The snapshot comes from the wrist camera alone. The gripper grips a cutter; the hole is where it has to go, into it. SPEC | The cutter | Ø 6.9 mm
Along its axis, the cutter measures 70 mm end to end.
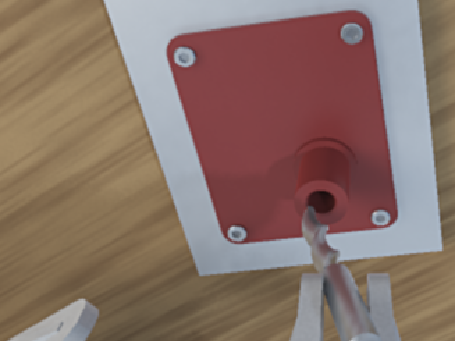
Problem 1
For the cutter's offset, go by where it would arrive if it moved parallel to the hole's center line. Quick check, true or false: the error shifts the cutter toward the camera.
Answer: False

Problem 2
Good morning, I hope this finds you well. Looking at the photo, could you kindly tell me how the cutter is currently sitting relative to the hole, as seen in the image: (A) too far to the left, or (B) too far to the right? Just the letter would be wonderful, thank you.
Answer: A

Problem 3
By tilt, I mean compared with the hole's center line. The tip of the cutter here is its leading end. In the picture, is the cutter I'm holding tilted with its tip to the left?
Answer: Yes

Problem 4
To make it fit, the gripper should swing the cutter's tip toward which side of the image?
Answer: Right

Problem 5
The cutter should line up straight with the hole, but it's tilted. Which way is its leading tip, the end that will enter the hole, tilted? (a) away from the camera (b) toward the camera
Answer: a

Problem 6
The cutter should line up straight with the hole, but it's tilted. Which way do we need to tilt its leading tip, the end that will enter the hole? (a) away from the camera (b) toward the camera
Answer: b

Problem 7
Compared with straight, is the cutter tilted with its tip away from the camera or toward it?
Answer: It's tilted with its tip away from the camera.
